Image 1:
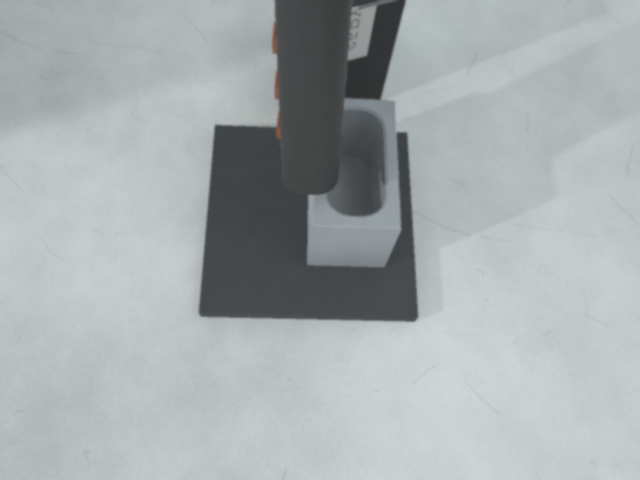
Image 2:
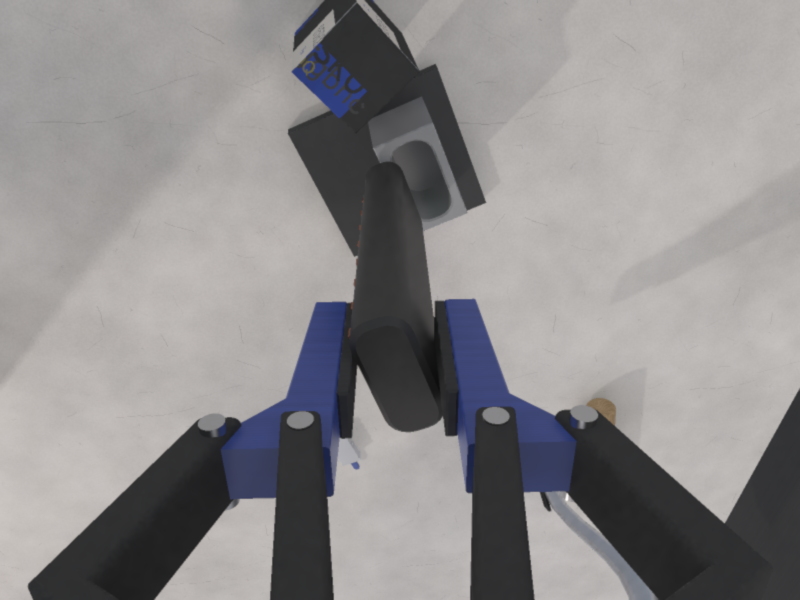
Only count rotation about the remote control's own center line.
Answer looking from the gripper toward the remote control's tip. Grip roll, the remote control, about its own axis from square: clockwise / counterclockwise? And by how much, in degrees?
counterclockwise, 20°
